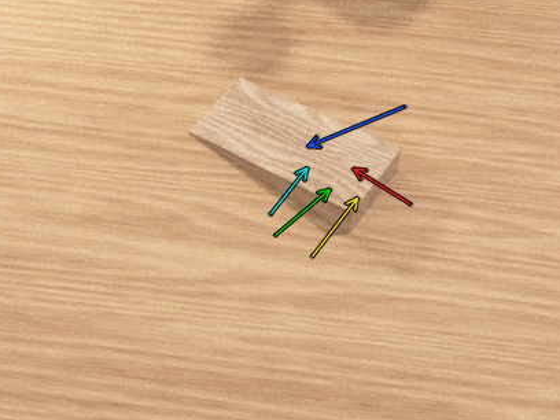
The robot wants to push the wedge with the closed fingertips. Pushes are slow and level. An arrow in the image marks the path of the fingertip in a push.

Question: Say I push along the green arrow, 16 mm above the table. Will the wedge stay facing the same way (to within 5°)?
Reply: No
